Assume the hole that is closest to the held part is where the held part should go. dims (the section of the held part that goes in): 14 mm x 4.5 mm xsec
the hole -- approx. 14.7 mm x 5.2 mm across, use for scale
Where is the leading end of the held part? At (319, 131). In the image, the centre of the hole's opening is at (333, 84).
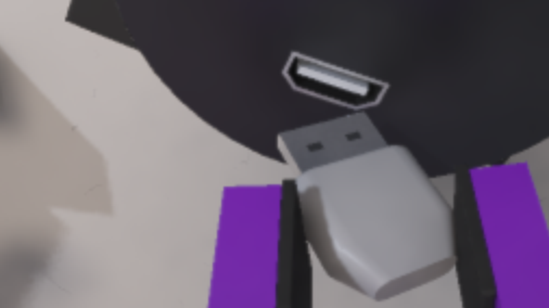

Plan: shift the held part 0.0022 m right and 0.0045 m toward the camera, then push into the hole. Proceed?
Not yet. Tilt the held part's rear end 24.4° left and 12.1° toward the camera, pivoting on its tip. Twist it 17.9° clockwise, as seen from its rear end. Then make that move, and push it straight in.

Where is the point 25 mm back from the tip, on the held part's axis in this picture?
(403, 260)

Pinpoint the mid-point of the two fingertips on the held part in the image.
(379, 219)

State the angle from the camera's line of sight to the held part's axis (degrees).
55.3°

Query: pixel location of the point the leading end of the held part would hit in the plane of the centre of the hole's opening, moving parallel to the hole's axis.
(319, 107)

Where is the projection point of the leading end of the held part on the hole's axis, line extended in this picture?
(334, 107)
